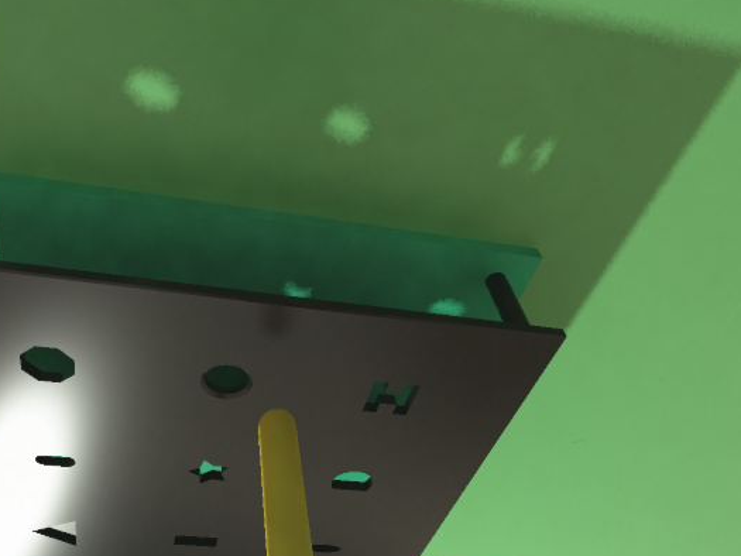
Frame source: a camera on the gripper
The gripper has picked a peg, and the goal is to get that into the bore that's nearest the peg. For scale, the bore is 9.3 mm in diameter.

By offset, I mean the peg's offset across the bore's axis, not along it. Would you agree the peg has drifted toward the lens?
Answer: Yes
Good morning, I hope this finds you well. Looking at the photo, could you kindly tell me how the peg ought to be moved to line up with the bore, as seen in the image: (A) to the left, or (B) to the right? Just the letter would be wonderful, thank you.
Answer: A
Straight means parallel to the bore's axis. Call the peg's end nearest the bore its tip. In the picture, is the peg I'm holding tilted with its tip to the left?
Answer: Yes
